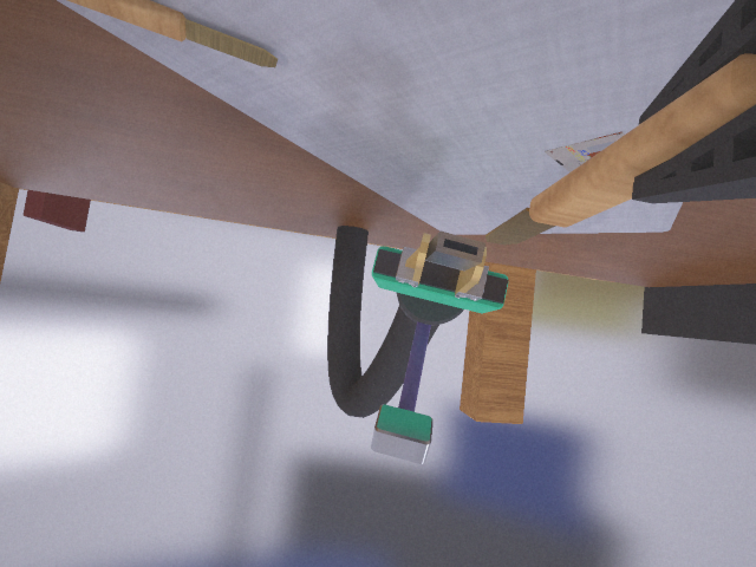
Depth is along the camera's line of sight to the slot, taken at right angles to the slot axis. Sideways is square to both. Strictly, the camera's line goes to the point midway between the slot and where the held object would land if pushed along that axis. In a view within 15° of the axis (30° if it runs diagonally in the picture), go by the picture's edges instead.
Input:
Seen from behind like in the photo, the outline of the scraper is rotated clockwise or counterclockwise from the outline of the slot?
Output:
counterclockwise
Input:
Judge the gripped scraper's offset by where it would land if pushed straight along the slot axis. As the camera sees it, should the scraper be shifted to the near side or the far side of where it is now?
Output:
the near side
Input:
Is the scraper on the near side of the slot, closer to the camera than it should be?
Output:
No
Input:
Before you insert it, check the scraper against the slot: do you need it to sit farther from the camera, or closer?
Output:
Closer
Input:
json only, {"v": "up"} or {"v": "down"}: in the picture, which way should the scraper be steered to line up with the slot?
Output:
{"v": "up"}
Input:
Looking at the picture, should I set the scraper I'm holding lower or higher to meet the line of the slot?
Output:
higher
